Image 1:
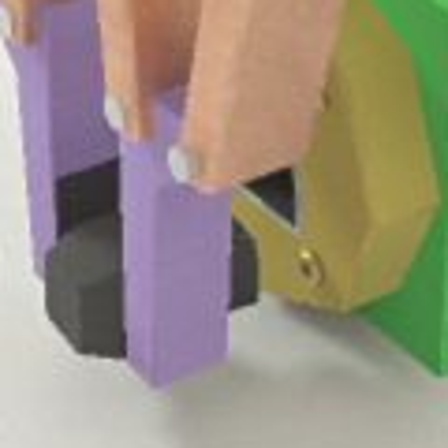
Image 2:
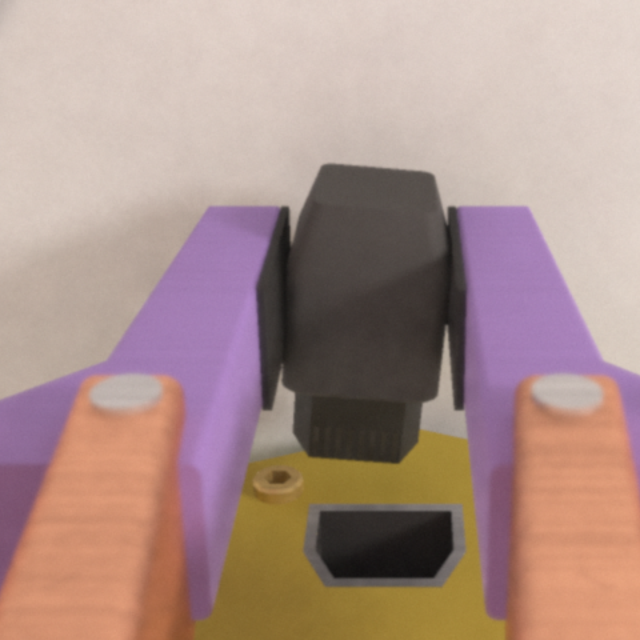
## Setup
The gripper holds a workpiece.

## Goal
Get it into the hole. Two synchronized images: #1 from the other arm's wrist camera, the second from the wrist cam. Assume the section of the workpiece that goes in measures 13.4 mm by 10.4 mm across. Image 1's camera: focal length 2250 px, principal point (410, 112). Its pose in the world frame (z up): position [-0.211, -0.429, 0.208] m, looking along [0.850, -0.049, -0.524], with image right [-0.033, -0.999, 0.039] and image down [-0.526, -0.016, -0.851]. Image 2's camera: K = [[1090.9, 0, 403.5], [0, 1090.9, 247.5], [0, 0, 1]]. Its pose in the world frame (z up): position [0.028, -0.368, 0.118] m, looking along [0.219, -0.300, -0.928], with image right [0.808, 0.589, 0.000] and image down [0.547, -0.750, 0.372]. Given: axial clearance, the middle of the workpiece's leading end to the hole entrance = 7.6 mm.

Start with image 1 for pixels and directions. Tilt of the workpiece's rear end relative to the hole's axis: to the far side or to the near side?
far side

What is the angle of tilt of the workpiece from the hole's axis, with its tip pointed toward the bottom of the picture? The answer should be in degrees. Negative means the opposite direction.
4

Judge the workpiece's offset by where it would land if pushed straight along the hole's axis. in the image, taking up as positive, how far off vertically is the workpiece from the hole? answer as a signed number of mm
-8.7 mm

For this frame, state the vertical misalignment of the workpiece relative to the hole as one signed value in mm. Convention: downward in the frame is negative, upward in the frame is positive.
-8.7 mm

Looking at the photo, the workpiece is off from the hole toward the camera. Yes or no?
No

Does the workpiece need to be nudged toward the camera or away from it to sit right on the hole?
Toward it
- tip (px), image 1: (238, 250)
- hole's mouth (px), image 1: (268, 175)
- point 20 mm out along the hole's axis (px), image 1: (153, 219)
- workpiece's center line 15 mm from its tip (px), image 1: (146, 278)
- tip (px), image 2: (355, 434)
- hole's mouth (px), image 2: (384, 543)
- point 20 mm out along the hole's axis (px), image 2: (383, 369)
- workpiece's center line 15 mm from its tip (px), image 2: (366, 309)
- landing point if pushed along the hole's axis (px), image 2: (356, 494)
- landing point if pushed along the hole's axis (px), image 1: (280, 233)

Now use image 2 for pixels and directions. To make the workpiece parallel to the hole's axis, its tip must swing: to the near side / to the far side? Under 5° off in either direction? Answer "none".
none

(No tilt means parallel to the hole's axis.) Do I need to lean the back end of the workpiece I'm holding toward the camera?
No.
